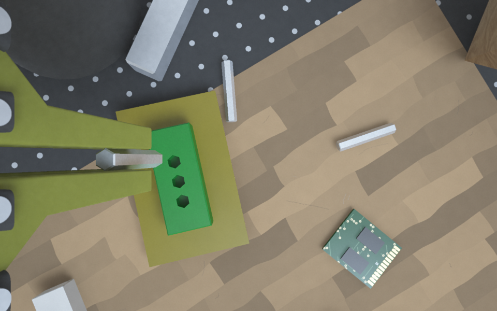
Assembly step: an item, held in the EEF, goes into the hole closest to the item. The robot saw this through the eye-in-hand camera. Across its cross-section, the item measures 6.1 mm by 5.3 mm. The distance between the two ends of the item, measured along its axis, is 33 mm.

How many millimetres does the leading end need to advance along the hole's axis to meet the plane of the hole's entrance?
Unclear when looking along the axis: probably 33 to 49 mm. A side view would settle it.
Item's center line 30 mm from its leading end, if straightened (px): (128, 156)
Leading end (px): (155, 158)
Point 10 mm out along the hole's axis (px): (169, 161)
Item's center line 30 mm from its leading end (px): (111, 159)
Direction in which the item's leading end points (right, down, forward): [0.11, 0.00, 0.99]
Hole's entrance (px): (174, 161)

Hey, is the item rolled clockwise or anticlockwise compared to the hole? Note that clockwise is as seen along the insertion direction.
Clockwise

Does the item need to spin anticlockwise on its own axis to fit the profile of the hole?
Yes

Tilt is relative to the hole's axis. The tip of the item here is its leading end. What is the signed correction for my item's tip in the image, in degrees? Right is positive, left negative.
-9°

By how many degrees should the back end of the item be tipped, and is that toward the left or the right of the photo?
9°, toward the right.

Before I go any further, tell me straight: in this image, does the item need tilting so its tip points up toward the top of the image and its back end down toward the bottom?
No

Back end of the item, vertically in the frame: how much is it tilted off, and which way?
2°, down
